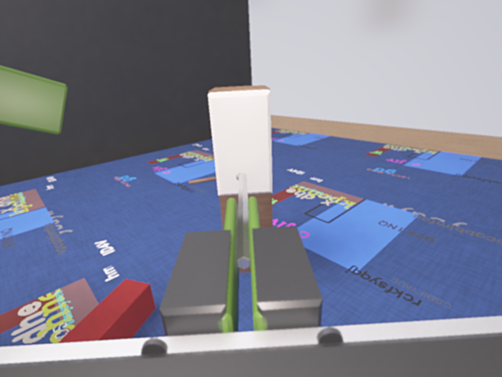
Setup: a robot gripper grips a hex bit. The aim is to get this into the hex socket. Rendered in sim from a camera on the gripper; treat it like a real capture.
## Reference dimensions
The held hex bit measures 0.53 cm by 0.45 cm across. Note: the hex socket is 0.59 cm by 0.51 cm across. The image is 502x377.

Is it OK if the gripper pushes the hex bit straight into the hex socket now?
Not yet. Shift the hex bit 1.7 mm to the left and 2.9 mm away from the viewer. Then guide it straight in.
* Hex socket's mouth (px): (240, 177)
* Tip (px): (242, 176)
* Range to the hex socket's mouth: 17.7 cm
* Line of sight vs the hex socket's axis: 20°
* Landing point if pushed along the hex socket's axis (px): (242, 172)
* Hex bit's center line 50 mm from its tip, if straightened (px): (243, 215)
